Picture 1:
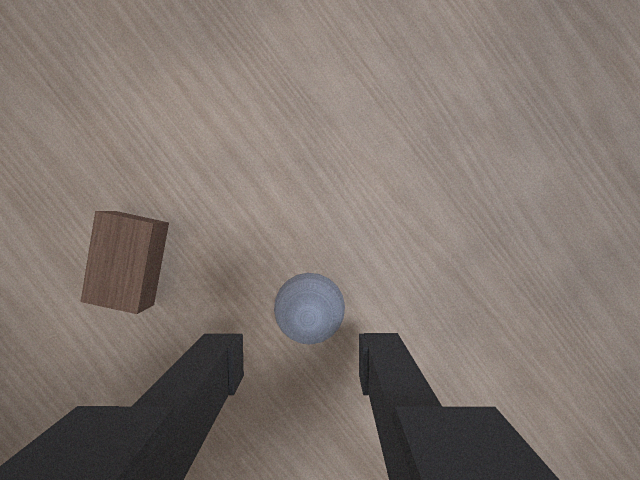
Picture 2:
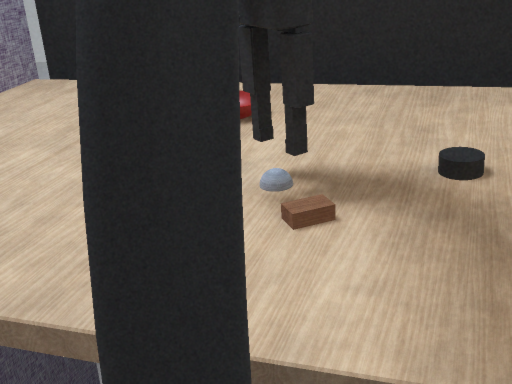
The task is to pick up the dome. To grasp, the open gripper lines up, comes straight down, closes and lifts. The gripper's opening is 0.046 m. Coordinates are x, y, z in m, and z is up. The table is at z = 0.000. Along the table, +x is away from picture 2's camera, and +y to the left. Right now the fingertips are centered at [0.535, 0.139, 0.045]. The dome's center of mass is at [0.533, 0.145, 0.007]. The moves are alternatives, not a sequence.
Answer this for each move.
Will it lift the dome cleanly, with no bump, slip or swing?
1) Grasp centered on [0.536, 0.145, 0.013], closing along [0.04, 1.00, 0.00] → No
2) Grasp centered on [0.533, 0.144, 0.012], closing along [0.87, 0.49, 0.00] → No
